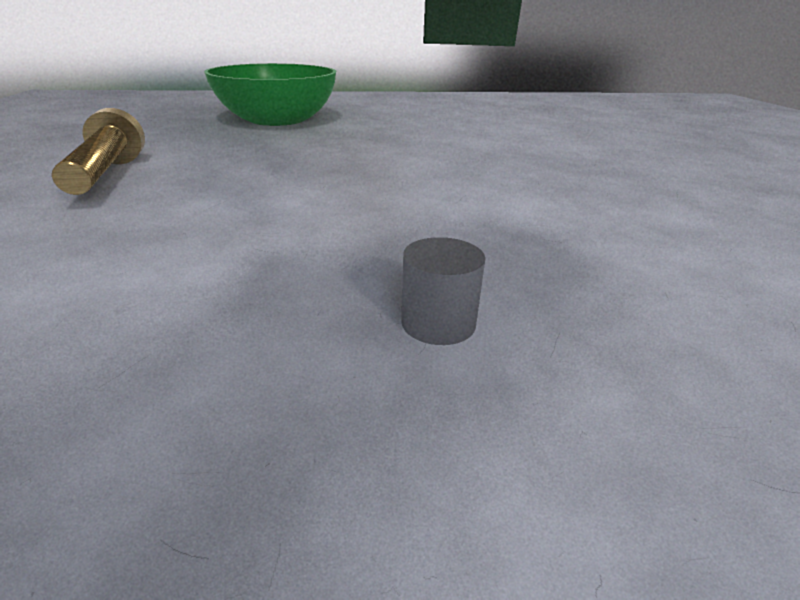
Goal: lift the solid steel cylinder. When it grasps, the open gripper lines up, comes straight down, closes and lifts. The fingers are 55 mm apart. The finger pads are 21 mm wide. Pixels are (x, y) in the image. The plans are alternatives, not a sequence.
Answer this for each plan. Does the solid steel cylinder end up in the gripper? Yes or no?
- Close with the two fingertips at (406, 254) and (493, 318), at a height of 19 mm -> Yes
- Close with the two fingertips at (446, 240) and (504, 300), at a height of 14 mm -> No
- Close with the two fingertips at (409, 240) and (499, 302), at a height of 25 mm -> Yes
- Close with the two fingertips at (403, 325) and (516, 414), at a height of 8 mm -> No
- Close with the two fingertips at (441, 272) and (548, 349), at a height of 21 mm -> No
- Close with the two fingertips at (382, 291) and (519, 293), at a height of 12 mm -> Yes
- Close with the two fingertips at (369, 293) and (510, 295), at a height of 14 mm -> Yes
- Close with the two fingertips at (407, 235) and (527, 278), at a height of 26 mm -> Yes
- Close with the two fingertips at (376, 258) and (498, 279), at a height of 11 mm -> No
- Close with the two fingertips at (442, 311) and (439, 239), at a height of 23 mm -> Yes
